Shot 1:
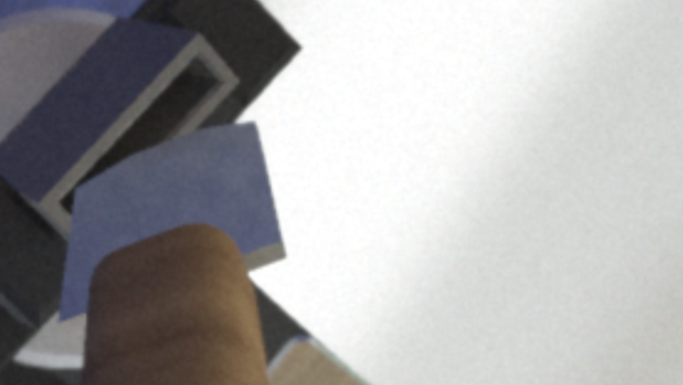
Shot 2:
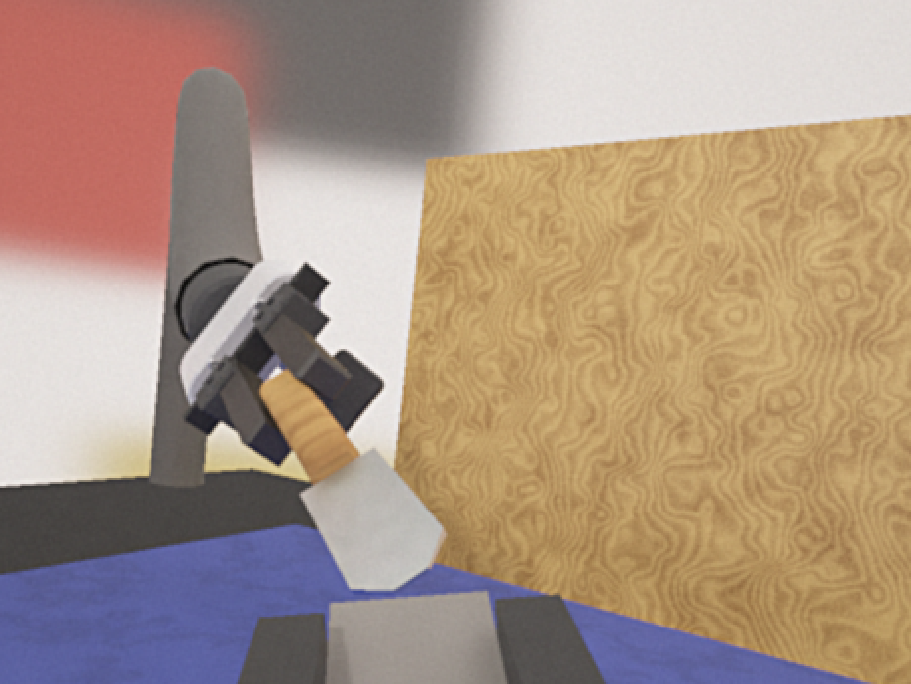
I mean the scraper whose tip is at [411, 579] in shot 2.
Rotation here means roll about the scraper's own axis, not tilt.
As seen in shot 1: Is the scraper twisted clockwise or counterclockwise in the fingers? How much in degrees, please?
counterclockwise, 22°
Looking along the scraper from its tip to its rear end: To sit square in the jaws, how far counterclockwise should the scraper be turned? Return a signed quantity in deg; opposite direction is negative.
22
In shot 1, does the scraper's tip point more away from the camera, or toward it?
away
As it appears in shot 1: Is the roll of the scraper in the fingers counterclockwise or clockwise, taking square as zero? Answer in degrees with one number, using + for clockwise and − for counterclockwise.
-22
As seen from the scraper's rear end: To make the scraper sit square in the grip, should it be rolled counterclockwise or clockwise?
clockwise
